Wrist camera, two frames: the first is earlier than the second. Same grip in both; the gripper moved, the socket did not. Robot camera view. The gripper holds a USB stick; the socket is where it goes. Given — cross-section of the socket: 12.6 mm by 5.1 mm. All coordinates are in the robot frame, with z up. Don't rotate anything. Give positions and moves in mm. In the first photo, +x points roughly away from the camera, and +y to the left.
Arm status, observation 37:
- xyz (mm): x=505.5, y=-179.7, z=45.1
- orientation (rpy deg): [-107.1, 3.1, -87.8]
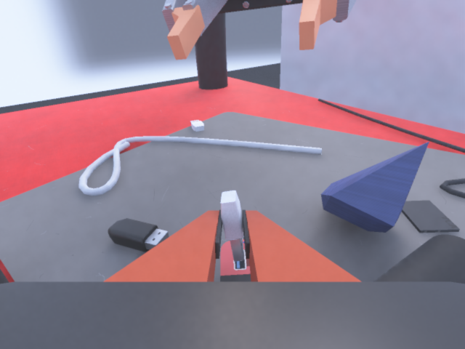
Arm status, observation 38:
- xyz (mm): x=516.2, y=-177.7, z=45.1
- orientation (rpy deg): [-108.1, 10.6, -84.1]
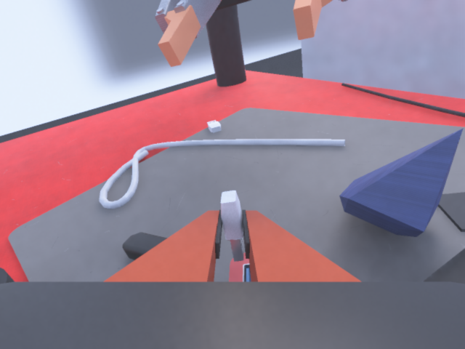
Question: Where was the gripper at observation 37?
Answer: x=505.5, y=-179.7, z=45.1
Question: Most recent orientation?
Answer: [-108.1, 10.6, -84.1]
